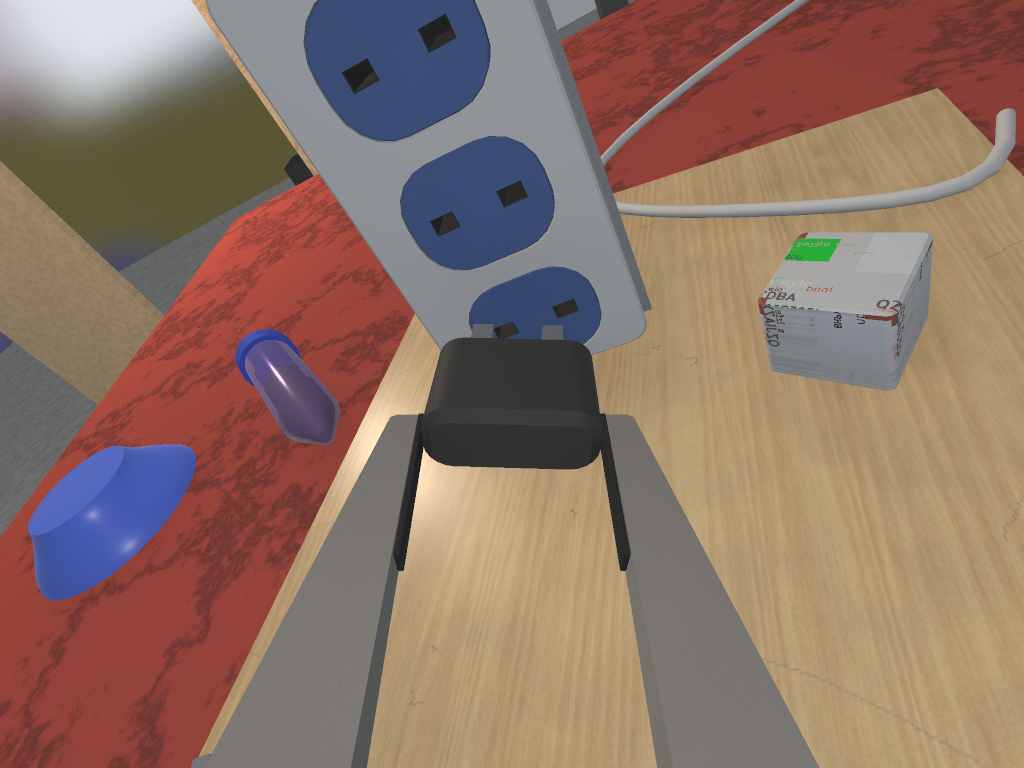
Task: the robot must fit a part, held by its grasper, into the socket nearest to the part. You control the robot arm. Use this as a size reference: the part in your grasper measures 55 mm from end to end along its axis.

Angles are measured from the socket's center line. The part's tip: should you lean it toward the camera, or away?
toward

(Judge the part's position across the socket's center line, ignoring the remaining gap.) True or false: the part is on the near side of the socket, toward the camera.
True

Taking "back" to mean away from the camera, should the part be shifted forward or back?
back

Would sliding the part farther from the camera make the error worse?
No

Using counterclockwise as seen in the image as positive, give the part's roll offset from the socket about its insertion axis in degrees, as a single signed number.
-25

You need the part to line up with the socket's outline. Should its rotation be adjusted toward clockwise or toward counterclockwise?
It should be adjusted toward counterclockwise.

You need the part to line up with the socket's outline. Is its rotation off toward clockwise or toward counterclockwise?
It's off toward clockwise.

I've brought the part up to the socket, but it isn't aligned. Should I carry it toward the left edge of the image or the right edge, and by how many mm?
The right edge, 6 mm

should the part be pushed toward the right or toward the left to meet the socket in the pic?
toward the right

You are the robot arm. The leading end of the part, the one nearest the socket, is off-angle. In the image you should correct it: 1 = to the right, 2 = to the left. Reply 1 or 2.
2

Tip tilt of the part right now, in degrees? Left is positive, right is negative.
-2°

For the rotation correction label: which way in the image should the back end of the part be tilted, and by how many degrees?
Right, 2°
